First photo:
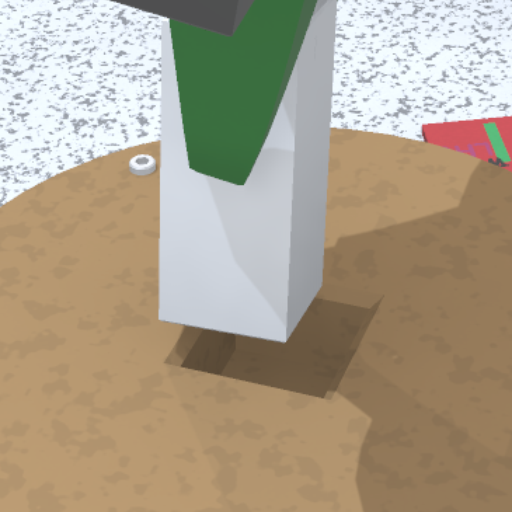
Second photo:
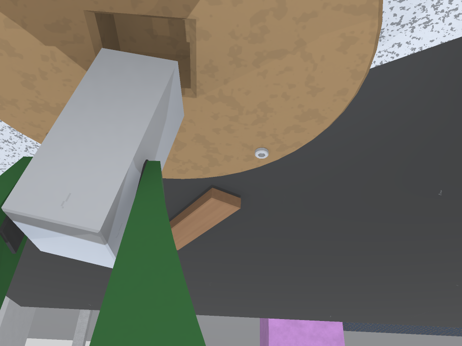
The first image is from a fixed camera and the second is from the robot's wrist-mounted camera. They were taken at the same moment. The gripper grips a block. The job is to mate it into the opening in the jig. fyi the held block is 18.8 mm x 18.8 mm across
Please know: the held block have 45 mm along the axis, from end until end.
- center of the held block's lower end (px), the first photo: (241, 304)
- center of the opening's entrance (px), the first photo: (275, 328)
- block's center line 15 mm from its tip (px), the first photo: (244, 210)
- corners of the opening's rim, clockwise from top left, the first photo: (232, 272), (369, 299), (323, 389), (179, 358)
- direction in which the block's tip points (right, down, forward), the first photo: [-0.01, 0.90, 0.44]
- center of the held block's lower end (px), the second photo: (146, 82)
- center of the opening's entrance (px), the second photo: (145, 58)
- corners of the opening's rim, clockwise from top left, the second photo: (92, 17), (188, 25), (190, 93), (110, 87)
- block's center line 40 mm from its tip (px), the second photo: (77, 219)
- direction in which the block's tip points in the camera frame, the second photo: [0.23, -0.81, 0.54]
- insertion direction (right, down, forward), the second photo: [0.04, -0.83, 0.56]
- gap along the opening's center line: 3.1 mm
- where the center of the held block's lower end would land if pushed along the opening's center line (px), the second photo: (148, 74)
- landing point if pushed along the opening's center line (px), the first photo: (242, 321)
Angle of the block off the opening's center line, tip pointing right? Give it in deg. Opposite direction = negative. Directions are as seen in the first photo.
-3
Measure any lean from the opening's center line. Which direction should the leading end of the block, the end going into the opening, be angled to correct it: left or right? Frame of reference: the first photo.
right
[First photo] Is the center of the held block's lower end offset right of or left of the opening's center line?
left
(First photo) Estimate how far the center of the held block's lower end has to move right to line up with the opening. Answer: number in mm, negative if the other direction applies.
4.8
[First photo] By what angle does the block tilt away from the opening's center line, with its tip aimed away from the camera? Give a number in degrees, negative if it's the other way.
-11
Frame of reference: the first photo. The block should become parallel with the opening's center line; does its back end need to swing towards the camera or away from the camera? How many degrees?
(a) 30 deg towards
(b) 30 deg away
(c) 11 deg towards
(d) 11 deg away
c
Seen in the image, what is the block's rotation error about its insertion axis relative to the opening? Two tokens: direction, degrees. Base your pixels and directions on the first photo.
anticlockwise 3
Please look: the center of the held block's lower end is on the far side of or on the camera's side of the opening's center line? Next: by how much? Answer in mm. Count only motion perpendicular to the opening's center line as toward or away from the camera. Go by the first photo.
far side, 1.9 mm
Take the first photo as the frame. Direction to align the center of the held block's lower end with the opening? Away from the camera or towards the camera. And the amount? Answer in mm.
towards, 1.9 mm
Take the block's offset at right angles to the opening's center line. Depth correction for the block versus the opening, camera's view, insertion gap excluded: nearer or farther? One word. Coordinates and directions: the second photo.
nearer
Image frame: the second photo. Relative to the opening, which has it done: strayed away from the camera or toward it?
away
